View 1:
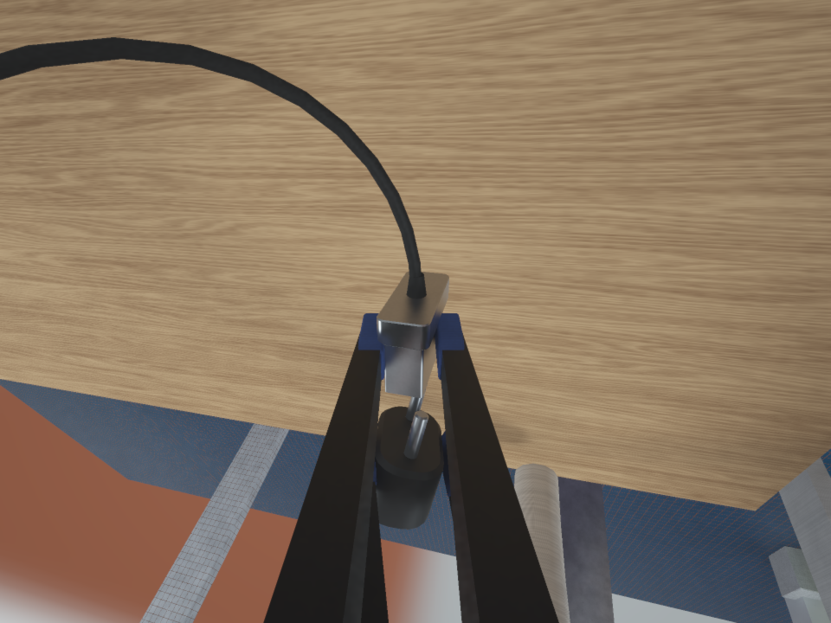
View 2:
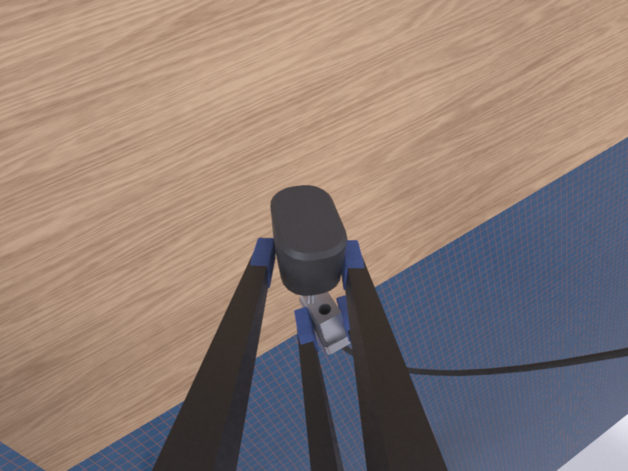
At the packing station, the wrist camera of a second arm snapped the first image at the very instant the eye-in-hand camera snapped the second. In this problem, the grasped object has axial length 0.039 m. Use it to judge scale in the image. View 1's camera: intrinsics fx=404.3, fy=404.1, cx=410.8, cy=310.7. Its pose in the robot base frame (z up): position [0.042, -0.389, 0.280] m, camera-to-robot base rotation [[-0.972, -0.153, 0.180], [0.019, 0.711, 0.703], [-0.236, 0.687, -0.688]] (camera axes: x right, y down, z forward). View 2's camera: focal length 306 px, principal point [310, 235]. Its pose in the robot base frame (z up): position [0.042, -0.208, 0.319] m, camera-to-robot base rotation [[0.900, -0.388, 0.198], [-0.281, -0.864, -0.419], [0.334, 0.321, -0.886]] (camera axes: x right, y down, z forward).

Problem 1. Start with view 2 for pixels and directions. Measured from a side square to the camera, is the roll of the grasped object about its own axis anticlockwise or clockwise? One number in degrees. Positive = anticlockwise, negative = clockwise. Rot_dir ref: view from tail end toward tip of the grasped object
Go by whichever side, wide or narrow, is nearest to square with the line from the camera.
13
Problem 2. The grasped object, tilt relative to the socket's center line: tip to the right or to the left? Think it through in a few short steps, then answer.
Tip at [305, 280]
30 mm back along its center line: [306, 232]
If it were straight, that would be at [286, 228]
The difference has a component of 17.3 px to the right
At about 2.79 px/mm, that's 17.3 / 2.79 = 6.2 mm
Its tail end leans asin(6.2 / 30) = 12° that way, so its tip points to the left
Final answer: Left
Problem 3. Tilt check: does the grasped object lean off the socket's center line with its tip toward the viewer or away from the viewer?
Away
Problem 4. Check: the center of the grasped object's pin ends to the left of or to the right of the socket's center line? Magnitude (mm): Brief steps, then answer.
Tip at [305, 280], socket at [315, 294]
Gap along the axis ≈ 12.0 mm
Pushed straight in, it lands at [311, 297]
Its miss has a component of 4.7 px to the left
Scale that way ≈ 2.21 px/mm
Offset = 4.7 / 2.21 = 2.1 mm
Final answer: Left, 2.1 mm
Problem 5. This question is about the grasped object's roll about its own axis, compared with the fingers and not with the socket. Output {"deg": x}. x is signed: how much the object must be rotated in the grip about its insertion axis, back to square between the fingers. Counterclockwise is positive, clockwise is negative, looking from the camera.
{"deg": -14}
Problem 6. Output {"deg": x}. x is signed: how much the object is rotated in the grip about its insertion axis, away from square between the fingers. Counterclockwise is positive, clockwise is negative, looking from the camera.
{"deg": 14}
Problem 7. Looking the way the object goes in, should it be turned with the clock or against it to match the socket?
Against it
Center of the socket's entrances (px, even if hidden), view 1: [415, 364]
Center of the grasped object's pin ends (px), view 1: [421, 396]
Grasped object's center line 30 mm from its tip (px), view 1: [401, 469]
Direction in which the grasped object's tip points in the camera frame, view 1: [0.22, -0.91, -0.34]
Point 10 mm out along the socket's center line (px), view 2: [310, 280]
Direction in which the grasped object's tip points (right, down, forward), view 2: [-0.02, 0.68, 0.74]
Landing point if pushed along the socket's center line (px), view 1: [422, 366]
